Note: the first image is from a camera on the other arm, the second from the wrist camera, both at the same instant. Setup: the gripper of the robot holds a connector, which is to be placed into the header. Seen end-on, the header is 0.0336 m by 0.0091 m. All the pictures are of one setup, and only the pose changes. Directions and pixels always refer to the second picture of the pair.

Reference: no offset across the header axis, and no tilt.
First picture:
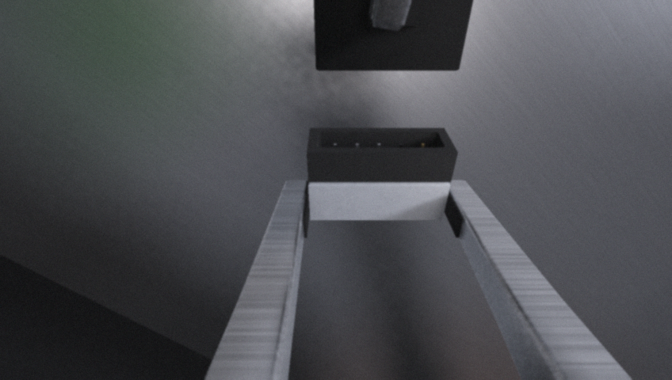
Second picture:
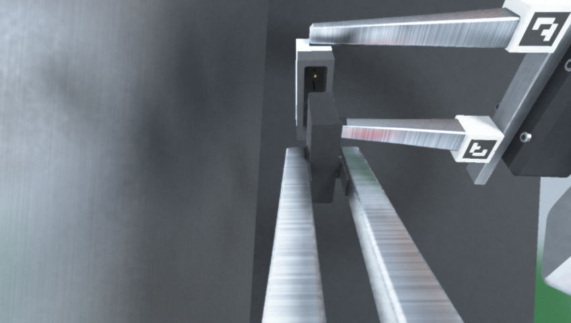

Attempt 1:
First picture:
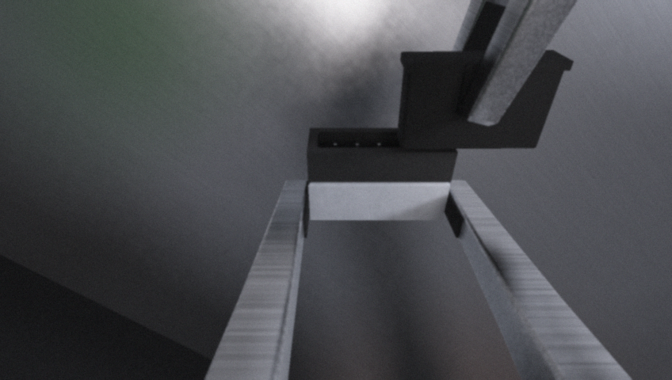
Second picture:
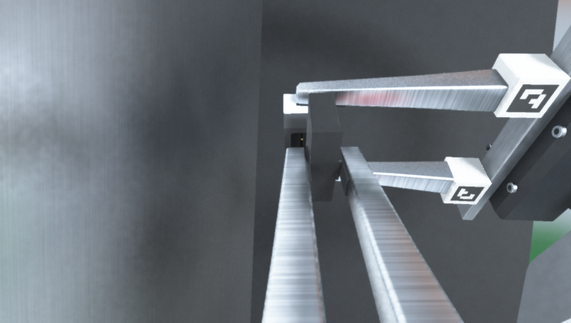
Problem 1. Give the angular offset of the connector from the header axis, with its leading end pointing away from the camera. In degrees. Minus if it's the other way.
-1

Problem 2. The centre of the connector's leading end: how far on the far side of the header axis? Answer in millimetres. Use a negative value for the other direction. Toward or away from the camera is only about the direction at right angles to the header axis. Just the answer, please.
-20.0

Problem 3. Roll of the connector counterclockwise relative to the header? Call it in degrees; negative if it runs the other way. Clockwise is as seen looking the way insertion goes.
-1

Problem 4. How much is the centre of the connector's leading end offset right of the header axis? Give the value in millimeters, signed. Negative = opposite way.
7.6

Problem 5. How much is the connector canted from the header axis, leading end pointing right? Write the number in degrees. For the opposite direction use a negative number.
0

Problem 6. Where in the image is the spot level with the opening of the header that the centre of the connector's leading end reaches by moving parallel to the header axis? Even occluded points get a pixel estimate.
(317, 124)

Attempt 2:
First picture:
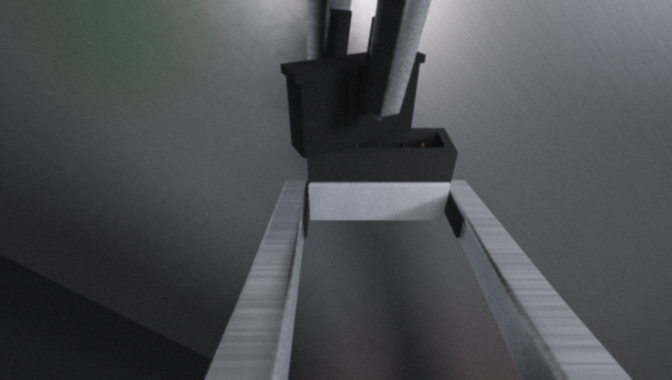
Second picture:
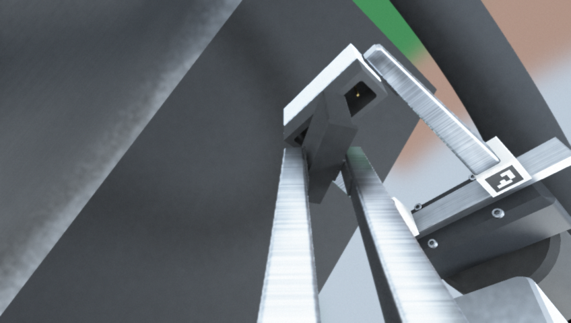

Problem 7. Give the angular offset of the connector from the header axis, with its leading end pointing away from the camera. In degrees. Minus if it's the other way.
0

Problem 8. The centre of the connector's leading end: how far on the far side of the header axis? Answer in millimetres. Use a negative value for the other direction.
3.9

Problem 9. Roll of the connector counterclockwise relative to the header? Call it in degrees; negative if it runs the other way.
27

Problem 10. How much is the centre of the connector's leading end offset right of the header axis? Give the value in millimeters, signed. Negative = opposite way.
-6.0

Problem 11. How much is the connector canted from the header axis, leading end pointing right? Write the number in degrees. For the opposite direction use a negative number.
0

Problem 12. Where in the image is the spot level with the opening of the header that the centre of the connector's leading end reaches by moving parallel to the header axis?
(318, 130)

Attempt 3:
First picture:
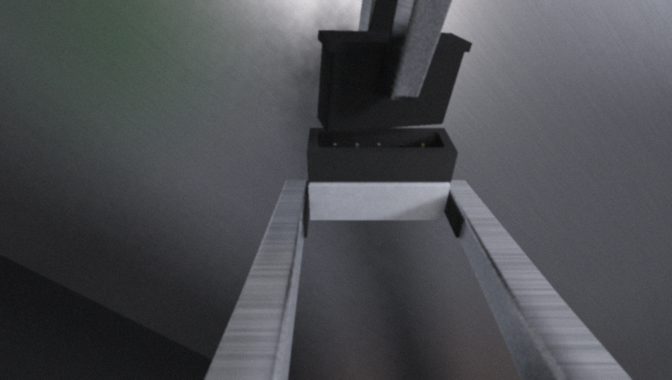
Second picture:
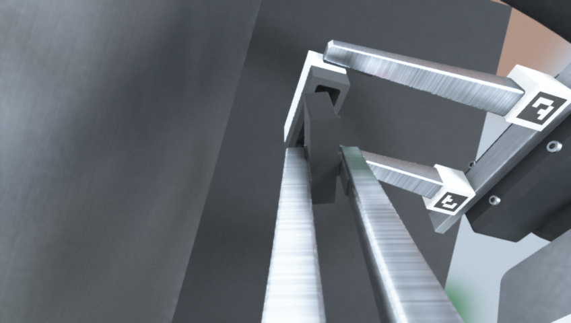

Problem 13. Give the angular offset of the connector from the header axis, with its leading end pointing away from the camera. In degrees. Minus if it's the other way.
4

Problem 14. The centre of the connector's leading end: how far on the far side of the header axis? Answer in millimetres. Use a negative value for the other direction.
0.0

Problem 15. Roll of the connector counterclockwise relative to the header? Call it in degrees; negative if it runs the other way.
18

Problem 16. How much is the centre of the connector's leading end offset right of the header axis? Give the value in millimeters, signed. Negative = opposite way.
0.0

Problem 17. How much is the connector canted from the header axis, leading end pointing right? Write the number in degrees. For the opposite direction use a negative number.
-3

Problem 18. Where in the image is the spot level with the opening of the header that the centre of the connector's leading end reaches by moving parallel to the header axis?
(314, 124)

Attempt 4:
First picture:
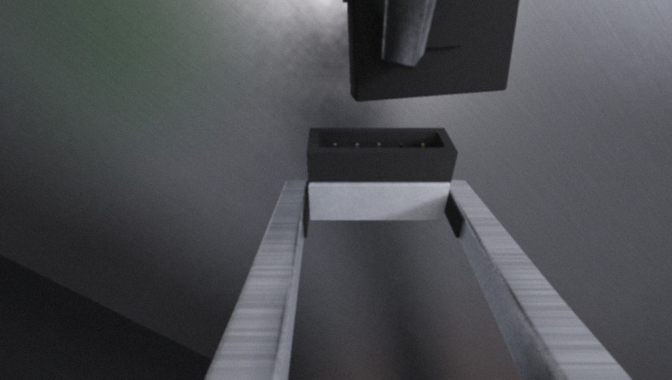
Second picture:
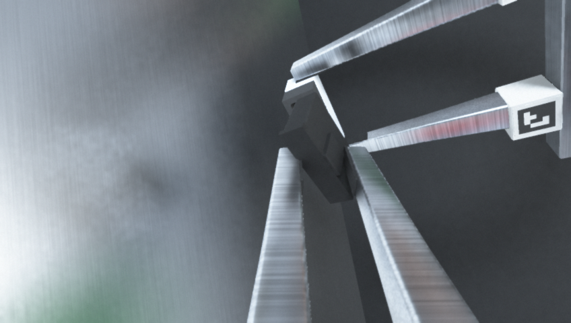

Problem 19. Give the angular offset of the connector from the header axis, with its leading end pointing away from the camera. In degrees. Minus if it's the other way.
-8

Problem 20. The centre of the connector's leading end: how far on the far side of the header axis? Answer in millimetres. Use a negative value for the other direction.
-11.3

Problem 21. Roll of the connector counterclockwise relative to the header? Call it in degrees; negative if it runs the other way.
6

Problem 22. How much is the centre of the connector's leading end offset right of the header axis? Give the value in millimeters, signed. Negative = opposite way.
4.9

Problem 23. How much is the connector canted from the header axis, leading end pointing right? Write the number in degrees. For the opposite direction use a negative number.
8

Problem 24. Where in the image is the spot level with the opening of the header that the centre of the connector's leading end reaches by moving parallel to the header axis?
(328, 109)
